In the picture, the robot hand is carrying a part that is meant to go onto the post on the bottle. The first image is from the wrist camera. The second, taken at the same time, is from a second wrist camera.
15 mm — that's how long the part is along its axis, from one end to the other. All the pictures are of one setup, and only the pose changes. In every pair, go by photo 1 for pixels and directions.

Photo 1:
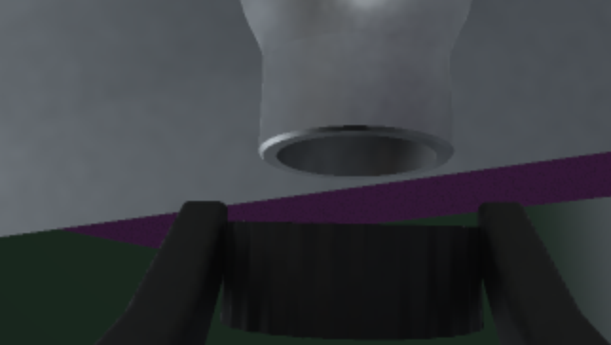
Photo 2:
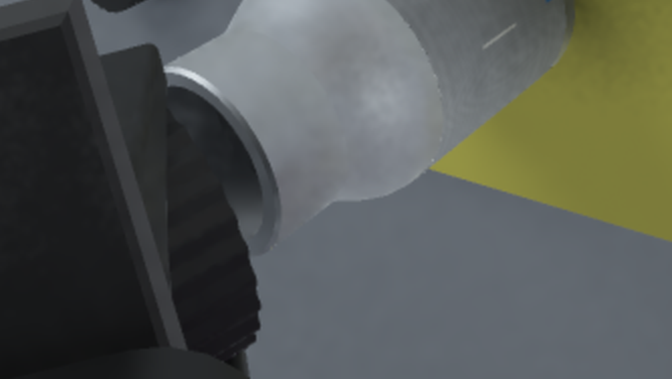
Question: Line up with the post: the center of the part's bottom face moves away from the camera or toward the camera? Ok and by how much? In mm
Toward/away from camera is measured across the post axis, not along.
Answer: Away, 11.3 mm
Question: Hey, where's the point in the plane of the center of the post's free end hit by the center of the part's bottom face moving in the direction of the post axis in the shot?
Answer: (353, 141)
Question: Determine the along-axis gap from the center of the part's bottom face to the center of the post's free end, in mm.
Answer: 14.0 mm

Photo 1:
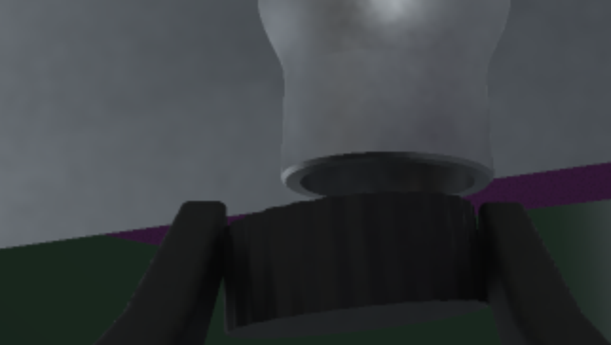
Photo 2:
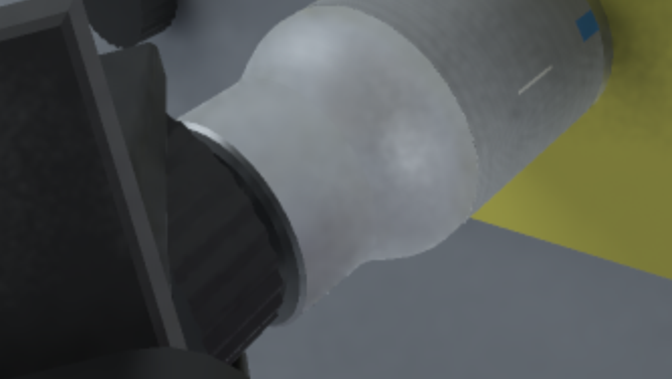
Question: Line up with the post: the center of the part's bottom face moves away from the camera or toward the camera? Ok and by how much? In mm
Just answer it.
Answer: Away, 0.6 mm
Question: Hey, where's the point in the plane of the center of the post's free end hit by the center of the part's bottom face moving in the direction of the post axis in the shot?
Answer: (348, 182)
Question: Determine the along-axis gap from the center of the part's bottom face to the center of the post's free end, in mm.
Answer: 6.6 mm

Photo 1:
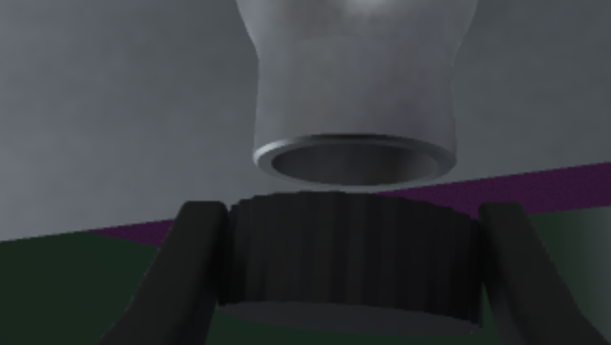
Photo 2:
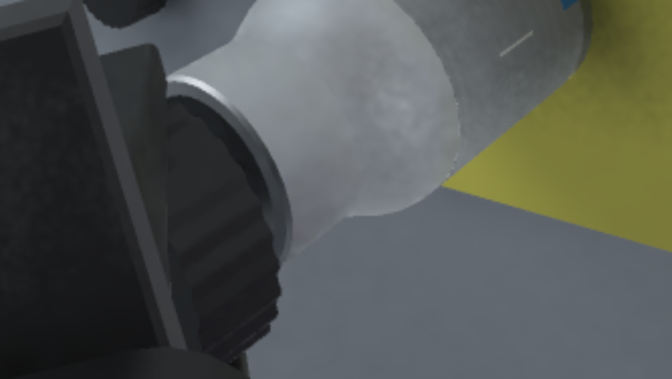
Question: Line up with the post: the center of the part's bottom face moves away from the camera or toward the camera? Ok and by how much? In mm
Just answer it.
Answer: Away, 5.4 mm
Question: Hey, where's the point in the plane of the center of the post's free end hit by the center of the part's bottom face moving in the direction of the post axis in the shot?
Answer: (355, 158)
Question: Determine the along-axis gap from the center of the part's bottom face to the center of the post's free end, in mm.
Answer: 10.8 mm

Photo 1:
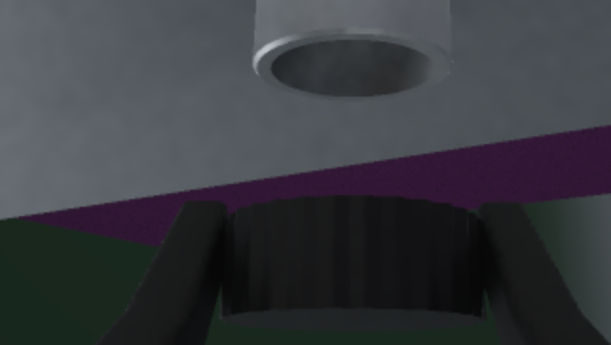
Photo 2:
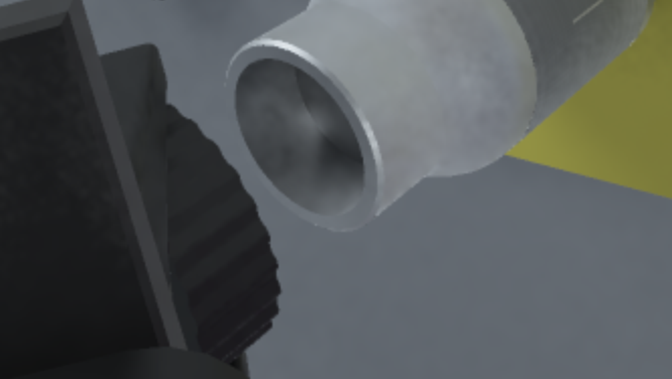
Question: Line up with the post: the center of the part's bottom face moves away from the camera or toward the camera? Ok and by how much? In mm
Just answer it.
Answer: 0.0 mm
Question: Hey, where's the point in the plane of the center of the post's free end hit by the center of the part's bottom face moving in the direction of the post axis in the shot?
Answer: (352, 70)
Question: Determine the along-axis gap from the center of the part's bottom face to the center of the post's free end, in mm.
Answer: 26.9 mm

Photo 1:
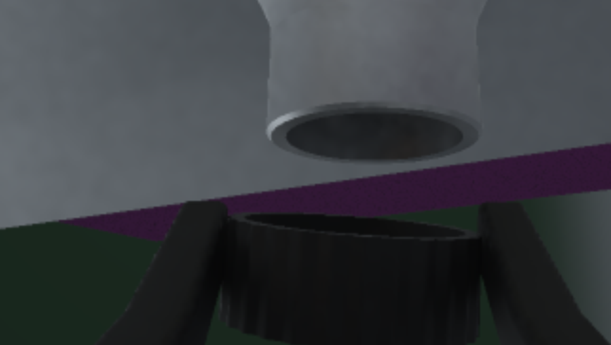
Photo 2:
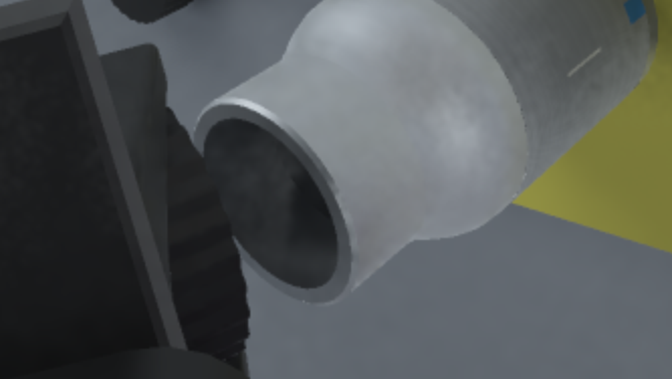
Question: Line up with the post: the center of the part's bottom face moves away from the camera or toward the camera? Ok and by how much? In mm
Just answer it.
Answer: Toward, 4.8 mm
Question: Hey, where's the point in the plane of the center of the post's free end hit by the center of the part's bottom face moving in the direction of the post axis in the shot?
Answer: (354, 146)
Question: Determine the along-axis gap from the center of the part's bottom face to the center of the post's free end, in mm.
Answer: 13.2 mm
